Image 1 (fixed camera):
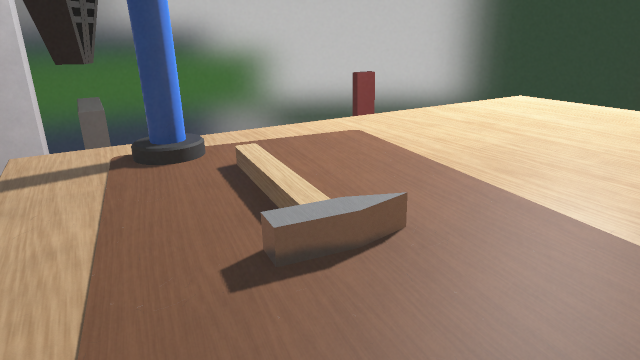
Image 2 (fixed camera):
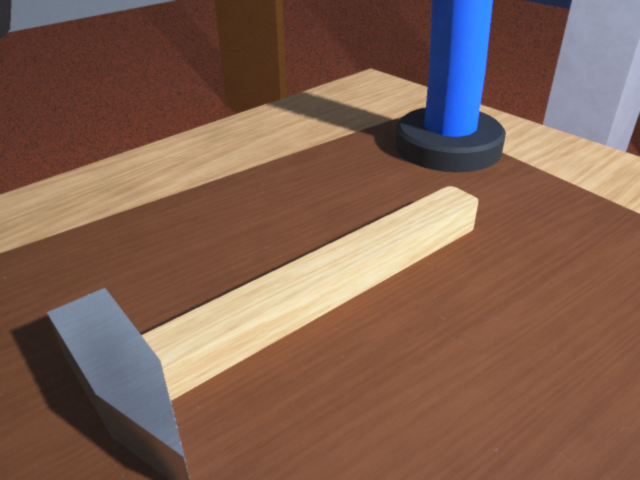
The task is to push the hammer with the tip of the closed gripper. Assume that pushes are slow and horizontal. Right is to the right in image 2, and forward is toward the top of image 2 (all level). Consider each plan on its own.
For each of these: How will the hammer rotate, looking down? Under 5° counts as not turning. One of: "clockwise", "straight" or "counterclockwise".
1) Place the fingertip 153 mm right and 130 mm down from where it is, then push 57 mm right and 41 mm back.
clockwise
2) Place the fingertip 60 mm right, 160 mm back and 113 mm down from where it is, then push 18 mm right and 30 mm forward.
straight
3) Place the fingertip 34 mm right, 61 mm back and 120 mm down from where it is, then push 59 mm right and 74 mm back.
counterclockwise
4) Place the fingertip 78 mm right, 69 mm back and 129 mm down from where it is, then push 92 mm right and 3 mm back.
clockwise
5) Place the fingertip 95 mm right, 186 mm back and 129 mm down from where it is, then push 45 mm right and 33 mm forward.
counterclockwise
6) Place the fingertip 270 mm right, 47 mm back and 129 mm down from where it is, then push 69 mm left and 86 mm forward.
counterclockwise
